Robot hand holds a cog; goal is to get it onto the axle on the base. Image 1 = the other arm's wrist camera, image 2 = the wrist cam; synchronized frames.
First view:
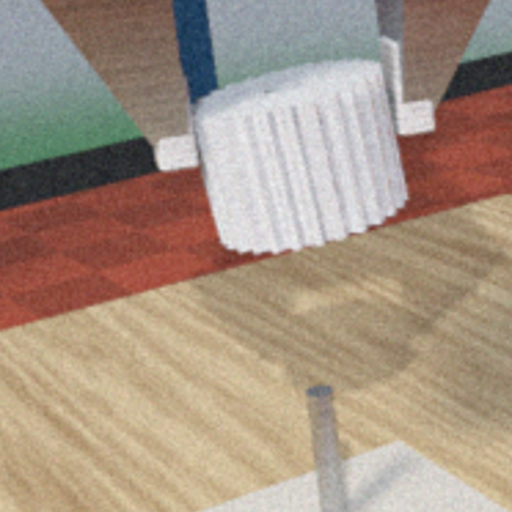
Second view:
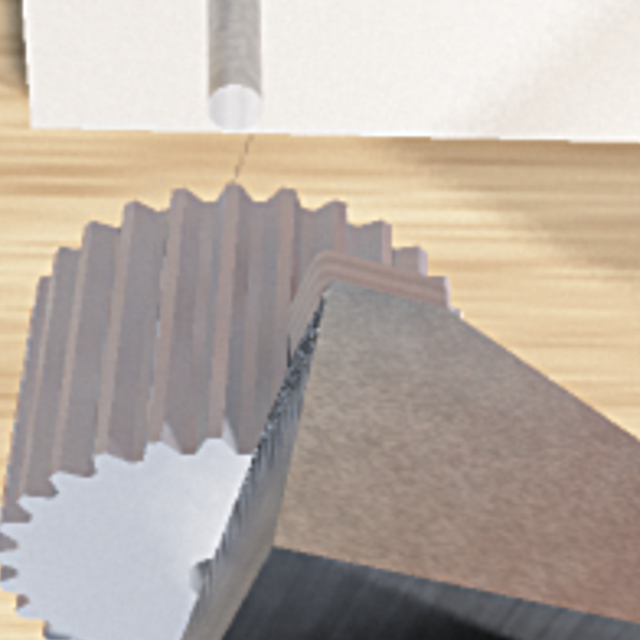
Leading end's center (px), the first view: [313, 216]
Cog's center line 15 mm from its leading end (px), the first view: [294, 136]
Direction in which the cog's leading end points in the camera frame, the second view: [0.04, -0.82, 0.58]
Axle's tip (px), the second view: [235, 108]
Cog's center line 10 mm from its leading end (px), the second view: [241, 434]
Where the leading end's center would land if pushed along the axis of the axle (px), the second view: [244, 85]
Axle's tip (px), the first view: [319, 391]
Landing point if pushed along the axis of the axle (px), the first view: [333, 388]
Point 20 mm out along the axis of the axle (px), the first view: [308, 296]
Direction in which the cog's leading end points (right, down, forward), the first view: [0.21, 0.85, 0.48]
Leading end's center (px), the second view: [247, 337]
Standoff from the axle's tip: 35.1 mm
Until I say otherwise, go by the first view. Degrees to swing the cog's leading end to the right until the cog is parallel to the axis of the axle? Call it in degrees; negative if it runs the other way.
-7
